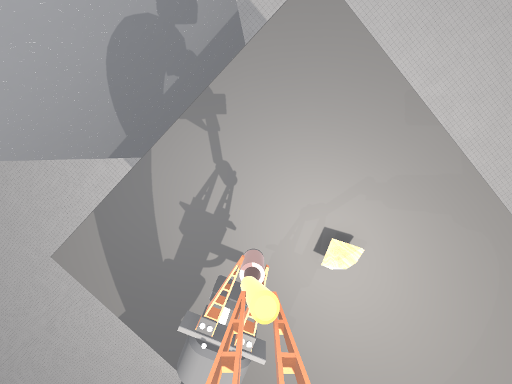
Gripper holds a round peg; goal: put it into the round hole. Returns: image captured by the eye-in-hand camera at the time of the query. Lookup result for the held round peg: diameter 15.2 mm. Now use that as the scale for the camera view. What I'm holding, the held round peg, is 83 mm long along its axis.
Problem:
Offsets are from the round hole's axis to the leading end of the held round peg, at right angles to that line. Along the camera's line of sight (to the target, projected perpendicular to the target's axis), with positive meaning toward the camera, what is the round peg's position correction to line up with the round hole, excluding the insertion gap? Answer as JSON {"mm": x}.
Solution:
{"mm": 1.6}
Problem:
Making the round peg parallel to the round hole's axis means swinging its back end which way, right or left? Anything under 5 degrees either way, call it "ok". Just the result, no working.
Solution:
left
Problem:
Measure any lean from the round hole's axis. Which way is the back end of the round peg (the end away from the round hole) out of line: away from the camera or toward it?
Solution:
Toward it
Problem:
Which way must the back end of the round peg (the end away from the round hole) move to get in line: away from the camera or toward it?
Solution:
Away from the camera
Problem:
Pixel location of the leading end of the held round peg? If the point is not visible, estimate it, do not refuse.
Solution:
(248,284)
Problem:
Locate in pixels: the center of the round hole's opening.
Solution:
(252,274)
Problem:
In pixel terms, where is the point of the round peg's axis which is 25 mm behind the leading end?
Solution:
(252,289)
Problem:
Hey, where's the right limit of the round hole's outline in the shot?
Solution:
(260,275)
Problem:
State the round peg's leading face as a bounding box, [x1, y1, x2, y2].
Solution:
[242, 277, 255, 291]
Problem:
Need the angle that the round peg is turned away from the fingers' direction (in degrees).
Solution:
36
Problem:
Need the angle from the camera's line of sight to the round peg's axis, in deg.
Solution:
9
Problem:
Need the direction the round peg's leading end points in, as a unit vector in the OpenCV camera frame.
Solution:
[-0.13, 0.30, 0.94]
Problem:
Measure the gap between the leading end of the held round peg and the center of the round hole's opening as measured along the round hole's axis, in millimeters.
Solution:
15.5
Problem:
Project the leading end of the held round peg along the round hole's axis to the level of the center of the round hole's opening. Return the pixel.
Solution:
(249,276)
